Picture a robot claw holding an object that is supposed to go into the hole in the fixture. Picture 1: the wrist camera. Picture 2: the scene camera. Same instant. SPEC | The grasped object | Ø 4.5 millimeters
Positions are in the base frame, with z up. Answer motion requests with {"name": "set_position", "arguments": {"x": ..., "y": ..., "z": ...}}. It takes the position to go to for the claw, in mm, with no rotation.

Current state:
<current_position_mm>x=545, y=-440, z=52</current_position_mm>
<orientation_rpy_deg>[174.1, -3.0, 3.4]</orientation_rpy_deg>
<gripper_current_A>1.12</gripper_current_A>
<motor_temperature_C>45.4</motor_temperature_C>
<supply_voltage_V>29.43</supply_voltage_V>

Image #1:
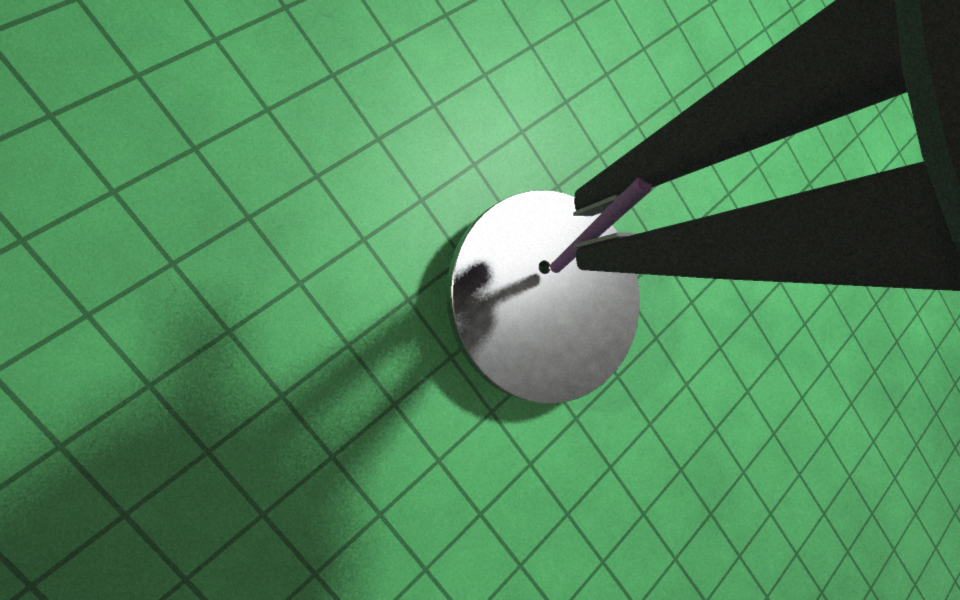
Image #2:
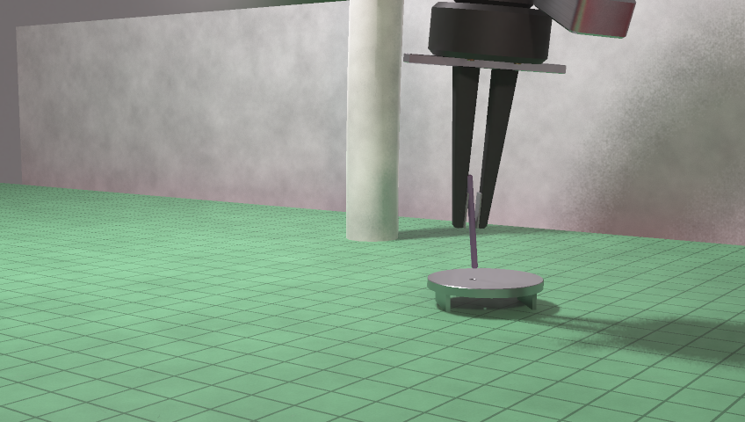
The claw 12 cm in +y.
{"name": "set_position", "arguments": {"x": 545, "y": -320, "z": 52}}

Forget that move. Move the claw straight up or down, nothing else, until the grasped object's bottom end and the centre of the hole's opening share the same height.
{"name": "set_position", "arguments": {"x": 545, "y": -440, "z": 44}}

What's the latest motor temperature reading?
45.4 C
